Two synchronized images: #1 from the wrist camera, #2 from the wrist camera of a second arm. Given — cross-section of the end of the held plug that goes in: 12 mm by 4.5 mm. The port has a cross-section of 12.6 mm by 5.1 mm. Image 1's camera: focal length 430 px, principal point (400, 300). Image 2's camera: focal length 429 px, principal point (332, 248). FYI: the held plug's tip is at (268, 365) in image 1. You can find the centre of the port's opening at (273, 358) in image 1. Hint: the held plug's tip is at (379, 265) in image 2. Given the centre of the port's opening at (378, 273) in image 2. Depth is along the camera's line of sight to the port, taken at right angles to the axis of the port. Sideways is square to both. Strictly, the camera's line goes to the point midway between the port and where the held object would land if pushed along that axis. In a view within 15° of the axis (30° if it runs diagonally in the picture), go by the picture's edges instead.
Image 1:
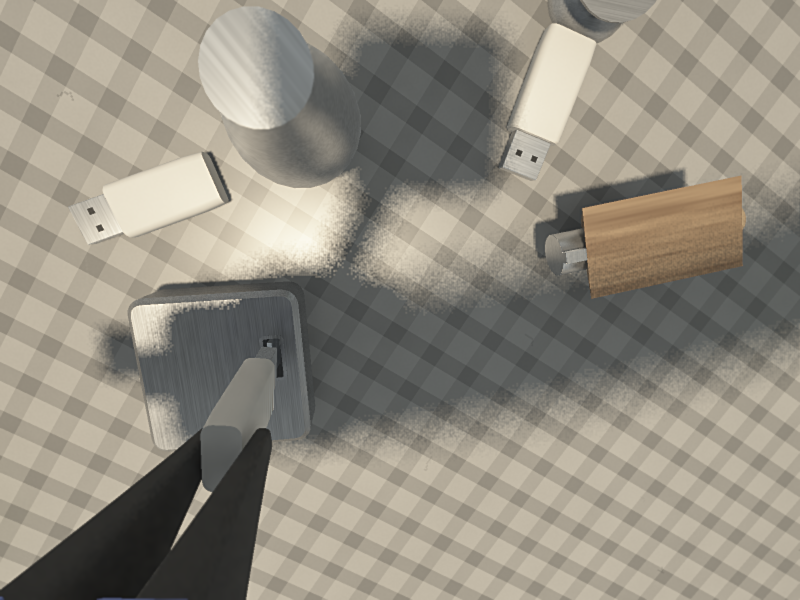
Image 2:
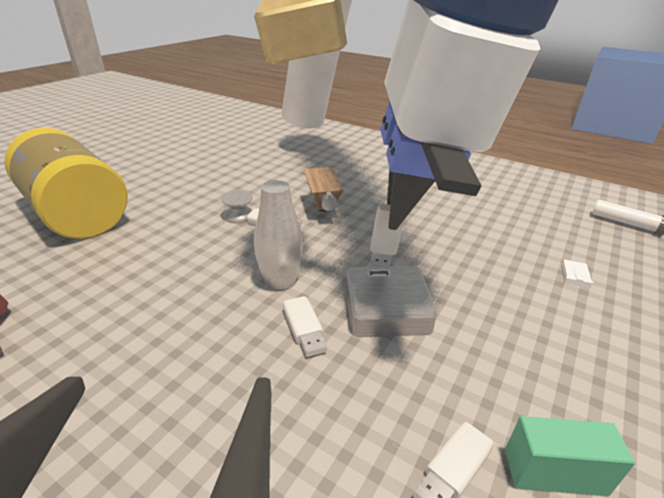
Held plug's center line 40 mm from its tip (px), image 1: (225, 452)
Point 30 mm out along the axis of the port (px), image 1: (248, 402)
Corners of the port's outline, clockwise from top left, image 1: (262, 339), (279, 338), (284, 377), (267, 378)
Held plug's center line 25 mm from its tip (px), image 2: (386, 233)
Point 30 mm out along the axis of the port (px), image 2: (383, 234)
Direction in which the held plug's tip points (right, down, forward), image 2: [-0.10, 0.81, 0.58]
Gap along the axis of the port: 6.2 mm
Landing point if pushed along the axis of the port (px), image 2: (378, 273)
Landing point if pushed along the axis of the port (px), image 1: (273, 358)
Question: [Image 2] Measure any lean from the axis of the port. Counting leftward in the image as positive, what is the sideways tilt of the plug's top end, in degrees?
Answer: -5°
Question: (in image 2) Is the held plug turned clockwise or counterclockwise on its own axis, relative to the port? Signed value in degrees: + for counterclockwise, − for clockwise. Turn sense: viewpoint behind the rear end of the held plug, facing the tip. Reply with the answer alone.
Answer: -8
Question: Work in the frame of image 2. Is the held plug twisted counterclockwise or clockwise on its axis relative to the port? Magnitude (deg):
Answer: Clockwise, 8°
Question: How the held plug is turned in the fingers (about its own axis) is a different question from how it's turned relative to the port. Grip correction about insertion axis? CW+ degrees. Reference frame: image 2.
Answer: -6°
